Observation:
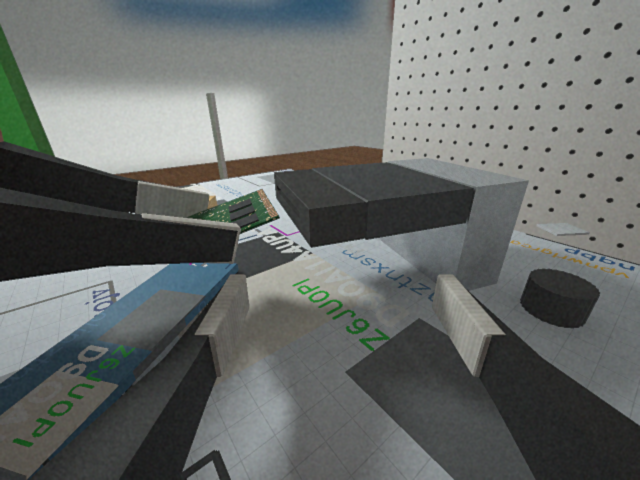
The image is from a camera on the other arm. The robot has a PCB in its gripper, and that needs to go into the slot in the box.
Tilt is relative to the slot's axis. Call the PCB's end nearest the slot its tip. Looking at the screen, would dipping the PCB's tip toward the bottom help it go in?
Yes
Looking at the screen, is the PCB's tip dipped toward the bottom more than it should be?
No
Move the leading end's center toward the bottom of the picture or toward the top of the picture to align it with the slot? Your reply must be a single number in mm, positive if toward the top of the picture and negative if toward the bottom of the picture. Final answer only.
0
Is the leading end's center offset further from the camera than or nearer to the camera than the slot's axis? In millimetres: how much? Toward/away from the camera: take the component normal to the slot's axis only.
Unclear from this view: probably between 11 mm nearer and 2 mm further. I'd look again from closer, or from another side.
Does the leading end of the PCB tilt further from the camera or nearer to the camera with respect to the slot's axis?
Nearer
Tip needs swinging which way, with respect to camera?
Away from the camera.
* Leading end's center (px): (270, 201)
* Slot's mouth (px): (286, 199)
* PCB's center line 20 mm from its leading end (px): (236, 214)
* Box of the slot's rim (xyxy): [276, 185, 299, 218]
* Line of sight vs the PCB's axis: 87°
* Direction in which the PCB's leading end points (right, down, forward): [0.91, -0.39, 0.17]
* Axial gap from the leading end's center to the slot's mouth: 10 mm
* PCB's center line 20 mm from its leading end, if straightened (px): (234, 205)
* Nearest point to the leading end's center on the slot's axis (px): (269, 201)
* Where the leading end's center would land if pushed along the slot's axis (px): (286, 199)
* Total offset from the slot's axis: 0 mm
